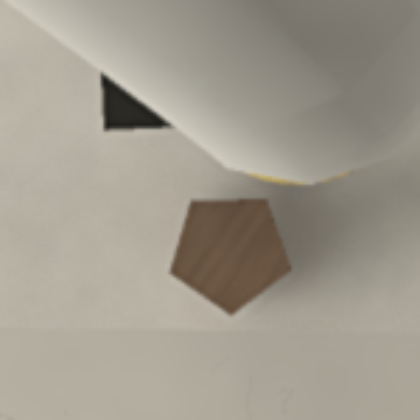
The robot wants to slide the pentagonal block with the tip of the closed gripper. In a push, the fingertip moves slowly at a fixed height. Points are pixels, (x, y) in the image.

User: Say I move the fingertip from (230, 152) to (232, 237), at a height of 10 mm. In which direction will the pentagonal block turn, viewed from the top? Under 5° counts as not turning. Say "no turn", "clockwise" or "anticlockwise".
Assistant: no turn
